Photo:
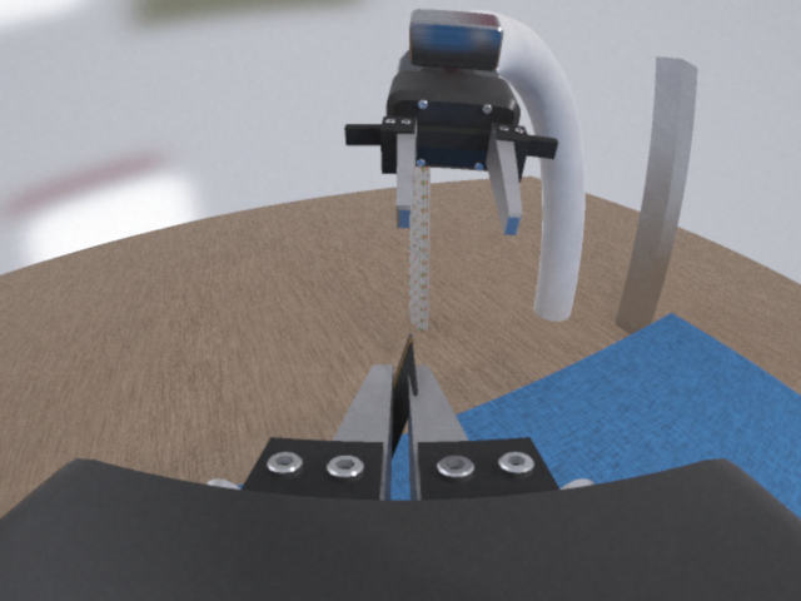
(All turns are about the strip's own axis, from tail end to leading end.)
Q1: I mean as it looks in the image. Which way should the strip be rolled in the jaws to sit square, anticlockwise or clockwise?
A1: Anticlockwise

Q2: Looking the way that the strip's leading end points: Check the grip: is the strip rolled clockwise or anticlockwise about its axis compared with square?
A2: Clockwise

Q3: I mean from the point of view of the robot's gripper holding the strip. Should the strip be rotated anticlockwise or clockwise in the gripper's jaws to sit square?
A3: Anticlockwise

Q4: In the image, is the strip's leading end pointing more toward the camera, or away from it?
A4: Away

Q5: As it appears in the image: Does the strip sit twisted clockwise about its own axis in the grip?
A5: Yes
